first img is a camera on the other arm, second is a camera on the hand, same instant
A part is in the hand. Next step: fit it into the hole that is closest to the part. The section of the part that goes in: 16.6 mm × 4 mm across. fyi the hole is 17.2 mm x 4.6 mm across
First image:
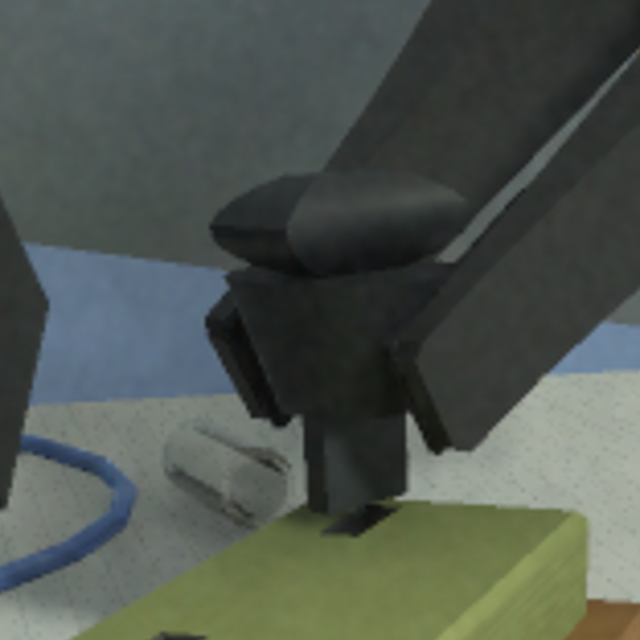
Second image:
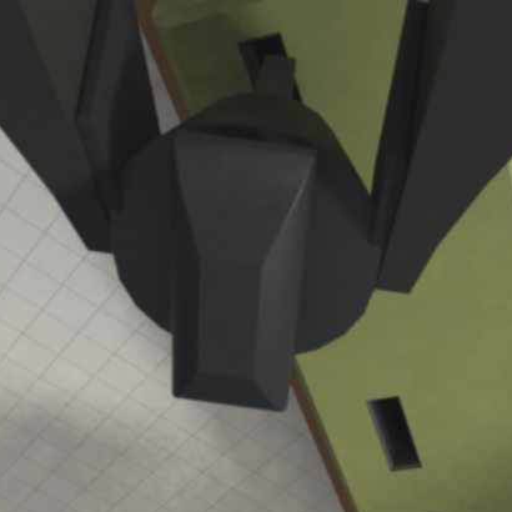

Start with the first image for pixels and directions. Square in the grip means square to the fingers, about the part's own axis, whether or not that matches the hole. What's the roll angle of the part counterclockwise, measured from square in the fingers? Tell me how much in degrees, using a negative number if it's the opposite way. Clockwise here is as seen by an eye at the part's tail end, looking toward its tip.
0
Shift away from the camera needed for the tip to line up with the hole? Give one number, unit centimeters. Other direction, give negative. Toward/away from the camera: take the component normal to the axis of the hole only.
0.00
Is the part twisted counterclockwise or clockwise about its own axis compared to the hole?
Clockwise
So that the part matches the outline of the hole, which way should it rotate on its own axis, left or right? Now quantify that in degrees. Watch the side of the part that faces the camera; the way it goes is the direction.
Right, 23°
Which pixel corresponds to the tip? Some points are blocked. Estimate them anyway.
x=359, y=502
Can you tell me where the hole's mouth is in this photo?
x=361, y=520
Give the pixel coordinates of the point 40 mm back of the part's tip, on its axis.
x=344, y=201
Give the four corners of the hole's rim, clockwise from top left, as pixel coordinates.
x=323, y=533, x=367, y=505, x=396, y=507, x=355, y=535
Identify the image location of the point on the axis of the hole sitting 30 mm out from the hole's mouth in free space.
x=352, y=299
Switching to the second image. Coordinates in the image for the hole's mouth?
x=280, y=101
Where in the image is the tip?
x=277, y=111
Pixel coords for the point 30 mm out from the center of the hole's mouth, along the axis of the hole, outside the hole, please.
x=250, y=230
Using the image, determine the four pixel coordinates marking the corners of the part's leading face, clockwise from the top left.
x=266, y=54, x=296, y=58, x=286, y=164, x=259, y=161
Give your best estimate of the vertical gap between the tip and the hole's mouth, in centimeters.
0.25 cm
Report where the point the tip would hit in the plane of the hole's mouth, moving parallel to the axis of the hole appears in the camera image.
x=279, y=102
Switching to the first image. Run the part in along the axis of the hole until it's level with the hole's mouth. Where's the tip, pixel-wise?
x=359, y=520
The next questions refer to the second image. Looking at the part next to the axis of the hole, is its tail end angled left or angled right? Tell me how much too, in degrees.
0°
